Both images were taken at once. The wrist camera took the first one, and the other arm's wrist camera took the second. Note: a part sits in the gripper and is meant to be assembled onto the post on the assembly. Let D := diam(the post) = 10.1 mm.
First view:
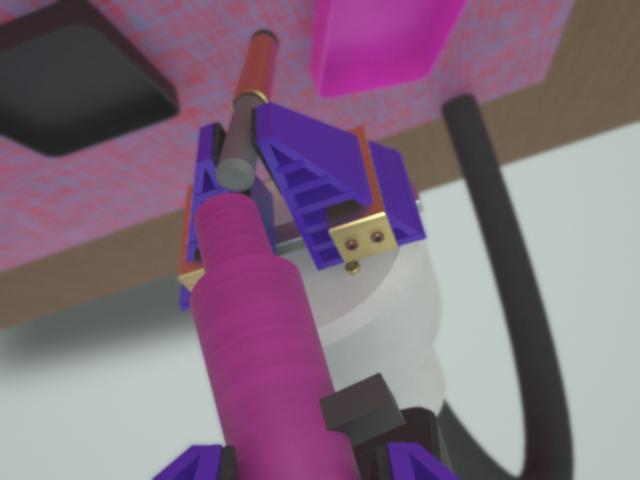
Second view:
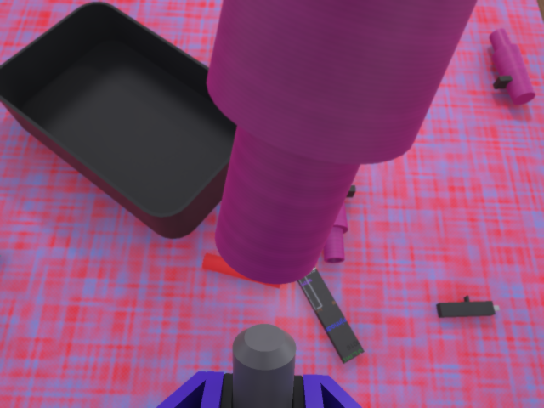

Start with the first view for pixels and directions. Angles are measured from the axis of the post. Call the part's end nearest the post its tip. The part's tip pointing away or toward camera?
toward
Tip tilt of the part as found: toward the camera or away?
As found, the tip is tilted 6° toward the camera.
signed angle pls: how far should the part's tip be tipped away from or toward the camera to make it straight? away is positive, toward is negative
+6°
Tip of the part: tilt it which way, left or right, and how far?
19° to the right
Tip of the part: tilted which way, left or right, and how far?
19° to the left
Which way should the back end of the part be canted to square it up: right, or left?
It should be canted left.
